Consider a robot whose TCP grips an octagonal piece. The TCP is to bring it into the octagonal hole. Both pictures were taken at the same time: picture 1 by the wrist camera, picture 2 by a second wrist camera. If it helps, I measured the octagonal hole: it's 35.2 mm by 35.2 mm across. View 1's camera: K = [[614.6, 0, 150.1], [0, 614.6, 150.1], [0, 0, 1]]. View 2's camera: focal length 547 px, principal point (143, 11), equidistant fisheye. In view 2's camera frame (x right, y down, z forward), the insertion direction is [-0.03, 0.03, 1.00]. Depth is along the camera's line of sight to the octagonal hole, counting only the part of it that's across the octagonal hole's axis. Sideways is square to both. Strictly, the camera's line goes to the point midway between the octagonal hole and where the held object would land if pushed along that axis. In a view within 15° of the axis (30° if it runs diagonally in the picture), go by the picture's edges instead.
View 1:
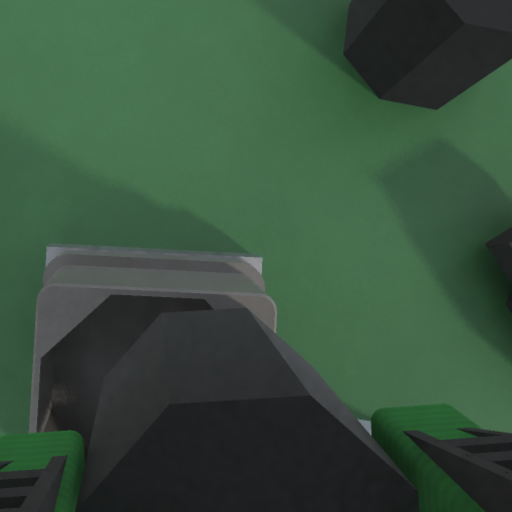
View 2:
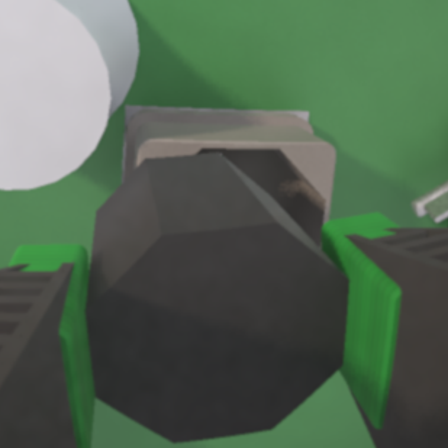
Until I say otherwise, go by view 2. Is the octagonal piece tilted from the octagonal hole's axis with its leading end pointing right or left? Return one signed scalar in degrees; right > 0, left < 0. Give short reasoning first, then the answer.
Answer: Leading end at (186, 238)
30 mm back along its center line: (213, 316)
If it were straight, that would be at (209, 317)
The difference has a component of 3.1 px right
At about 7.46 px/mm, that's 3.1 / 7.46 = 0.4 mm
Its tail end leans asin(0.4 / 30) = 1° that way, so its leading end points left
So: -1
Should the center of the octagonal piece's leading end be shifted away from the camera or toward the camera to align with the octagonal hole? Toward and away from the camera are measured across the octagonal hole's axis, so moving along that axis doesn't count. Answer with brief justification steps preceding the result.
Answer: View 2: leading end at (186, 238), octagonal hole at (233, 238)
View 1: leading end at (210, 415), octagonal hole at (151, 411)
Let g be the gap along the axis, d the offset away from view 2's camera, and s the offset to the right in view 2
s ≈ -8.2 mm
In view 2 it looks -4.1 mm out along the axis: 0.41 g + 0.91 d + 0.08 s = -4.1
In view 1 it looks 1.1 mm out along the axis: 0.36 g - 0.88 d + 0.3 s = 1.1
Solving: g = 0.3 mm, d = -3.9 mm
So: Away
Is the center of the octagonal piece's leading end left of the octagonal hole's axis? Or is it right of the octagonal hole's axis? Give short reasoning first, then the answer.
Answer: Leading end at (186, 238), octagonal hole at (233, 238)
Gap along the axis ≈ 0.4 mm
Pushed straight in, it lands at (186, 237)
Its miss has a component of 44.0 px left
Scale that way ≈ 5.37 px/mm
Offset = 44.0 / 5.37 = 8.2 mm
So: Left
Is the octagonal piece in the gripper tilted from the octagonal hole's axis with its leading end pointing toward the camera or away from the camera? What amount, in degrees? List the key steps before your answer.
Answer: Leading end at (186, 238)
30 mm back along its center line: (213, 316)
If it were straight, that would be at (209, 317)
The difference has a component of 1.1 px away from the camera
At about 6.07 px/mm, that's 1.1 / 6.07 = 0.2 mm
Its tail end leans asin(0.2 / 30) = 0° that way
So: 0°
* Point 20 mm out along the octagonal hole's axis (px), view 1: (155, 474)
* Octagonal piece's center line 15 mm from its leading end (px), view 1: (222, 460)
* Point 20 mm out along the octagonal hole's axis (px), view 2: (258, 283)
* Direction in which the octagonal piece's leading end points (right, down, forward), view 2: [-0.05, 0.03, 1.00]
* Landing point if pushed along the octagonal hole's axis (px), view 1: (210, 414)
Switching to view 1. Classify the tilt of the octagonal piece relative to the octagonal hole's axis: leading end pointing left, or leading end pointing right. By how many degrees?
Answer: 1° right
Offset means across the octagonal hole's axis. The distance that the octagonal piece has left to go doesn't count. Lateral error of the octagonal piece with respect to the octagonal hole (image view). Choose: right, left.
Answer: Right
